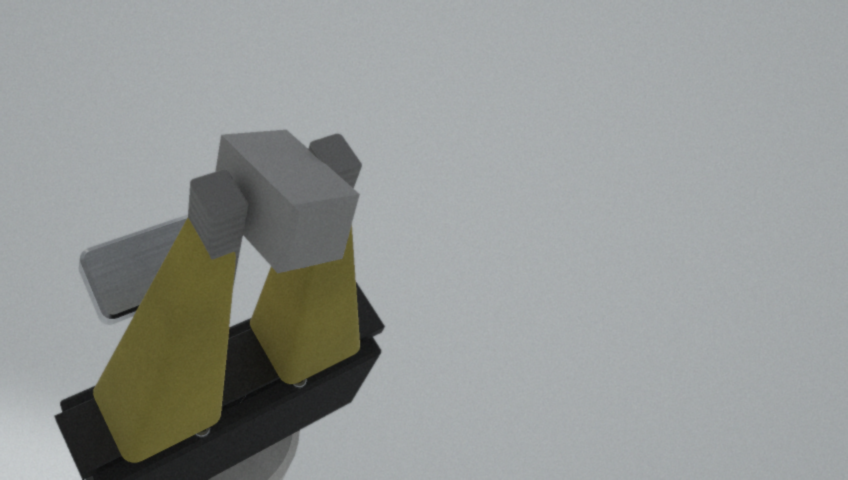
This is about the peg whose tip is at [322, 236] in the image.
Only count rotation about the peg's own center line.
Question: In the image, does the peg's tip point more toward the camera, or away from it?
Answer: Toward
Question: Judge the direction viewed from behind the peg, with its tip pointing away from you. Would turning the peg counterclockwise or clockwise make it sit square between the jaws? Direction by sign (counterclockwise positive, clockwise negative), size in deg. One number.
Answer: -13.8
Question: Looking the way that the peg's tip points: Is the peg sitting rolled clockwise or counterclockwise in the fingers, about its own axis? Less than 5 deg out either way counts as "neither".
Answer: Counterclockwise
